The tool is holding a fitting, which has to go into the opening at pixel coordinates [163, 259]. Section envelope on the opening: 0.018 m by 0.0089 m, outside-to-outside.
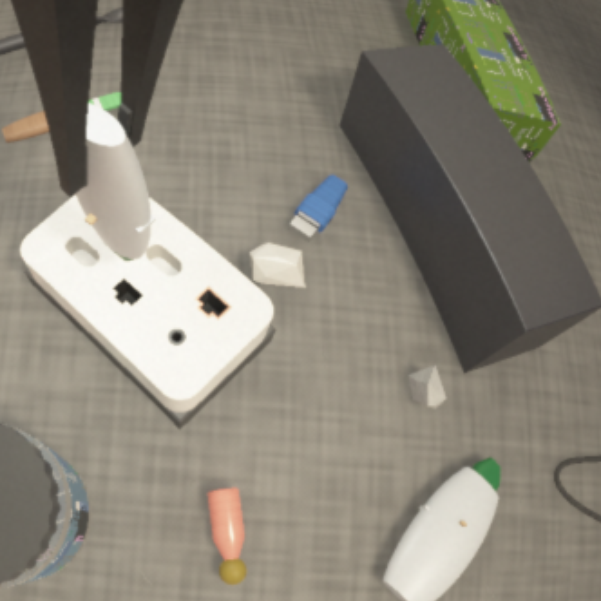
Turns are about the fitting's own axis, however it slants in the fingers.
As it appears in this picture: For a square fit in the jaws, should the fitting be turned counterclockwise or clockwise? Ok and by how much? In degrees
0.0°

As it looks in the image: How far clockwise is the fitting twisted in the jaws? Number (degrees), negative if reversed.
0.0
